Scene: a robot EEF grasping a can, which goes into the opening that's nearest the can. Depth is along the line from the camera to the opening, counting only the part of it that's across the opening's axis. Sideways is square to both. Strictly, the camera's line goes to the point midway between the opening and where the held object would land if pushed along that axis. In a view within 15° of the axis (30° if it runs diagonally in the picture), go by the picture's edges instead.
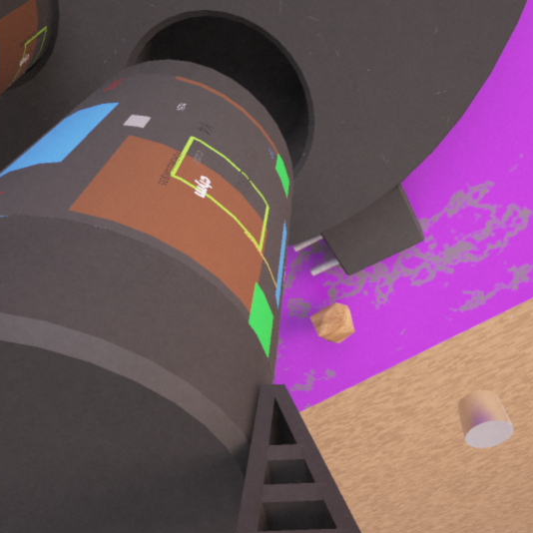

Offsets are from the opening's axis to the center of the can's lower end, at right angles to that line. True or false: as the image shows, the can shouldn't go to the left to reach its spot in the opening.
True
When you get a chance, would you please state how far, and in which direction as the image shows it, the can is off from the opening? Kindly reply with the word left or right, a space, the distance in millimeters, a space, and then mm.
left 5 mm
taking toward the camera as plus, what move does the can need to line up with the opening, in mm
+3 mm
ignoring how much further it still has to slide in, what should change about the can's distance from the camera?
make it closer
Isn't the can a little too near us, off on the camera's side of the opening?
No
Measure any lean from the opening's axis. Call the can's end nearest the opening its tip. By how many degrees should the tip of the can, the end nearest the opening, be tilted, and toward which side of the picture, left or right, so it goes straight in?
5° to the left
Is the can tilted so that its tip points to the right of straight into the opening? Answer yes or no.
yes
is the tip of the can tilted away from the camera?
yes
